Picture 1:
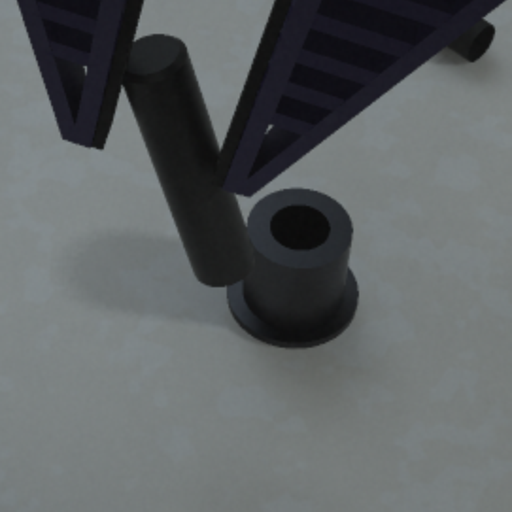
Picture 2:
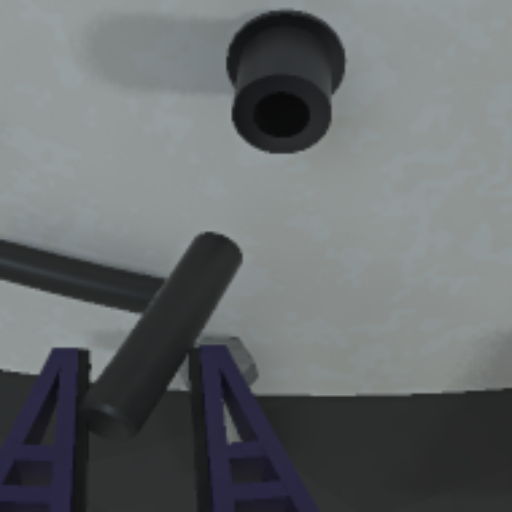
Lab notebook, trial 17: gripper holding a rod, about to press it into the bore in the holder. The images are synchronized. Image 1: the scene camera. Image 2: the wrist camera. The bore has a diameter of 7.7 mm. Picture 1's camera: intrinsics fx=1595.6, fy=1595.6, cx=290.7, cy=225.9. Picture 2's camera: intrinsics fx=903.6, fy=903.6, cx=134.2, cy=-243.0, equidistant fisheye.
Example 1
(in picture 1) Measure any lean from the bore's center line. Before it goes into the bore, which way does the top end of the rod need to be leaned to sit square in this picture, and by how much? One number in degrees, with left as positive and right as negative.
-16°
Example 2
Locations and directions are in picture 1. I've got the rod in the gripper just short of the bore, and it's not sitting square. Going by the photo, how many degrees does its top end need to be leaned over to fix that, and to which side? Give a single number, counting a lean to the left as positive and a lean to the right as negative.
-16°
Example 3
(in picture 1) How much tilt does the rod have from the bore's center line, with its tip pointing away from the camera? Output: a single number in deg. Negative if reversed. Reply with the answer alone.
-1
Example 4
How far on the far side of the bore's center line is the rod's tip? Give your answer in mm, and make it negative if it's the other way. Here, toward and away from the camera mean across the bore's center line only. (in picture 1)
-15.7
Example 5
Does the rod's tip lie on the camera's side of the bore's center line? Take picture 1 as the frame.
Yes
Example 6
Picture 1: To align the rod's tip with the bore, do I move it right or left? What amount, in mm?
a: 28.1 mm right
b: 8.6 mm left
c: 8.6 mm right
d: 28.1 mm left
c
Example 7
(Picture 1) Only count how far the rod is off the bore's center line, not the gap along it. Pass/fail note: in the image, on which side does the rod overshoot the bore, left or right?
Left
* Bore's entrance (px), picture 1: (300, 227)
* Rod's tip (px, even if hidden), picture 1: (225, 266)
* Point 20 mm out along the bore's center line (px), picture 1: (312, 115)
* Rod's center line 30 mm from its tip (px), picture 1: (157, 74)
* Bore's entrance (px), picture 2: (281, 115)
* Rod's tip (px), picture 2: (219, 249)
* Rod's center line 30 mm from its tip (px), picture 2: (115, 408)
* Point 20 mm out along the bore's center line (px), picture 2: (272, 213)
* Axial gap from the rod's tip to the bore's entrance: 10.0 mm
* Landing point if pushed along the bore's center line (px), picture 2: (227, 202)
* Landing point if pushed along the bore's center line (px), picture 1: (222, 319)
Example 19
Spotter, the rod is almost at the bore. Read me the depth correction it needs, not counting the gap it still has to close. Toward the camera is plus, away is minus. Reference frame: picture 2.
+16.9 mm
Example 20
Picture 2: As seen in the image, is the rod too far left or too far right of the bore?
Too far left
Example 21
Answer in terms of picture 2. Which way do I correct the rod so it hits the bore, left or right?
right
